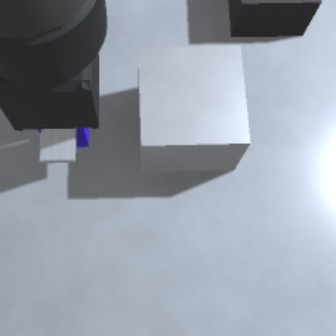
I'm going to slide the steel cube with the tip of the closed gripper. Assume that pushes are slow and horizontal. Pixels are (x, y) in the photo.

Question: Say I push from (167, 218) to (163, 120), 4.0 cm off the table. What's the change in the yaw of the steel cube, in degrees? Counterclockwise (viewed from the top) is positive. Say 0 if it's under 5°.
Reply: -20
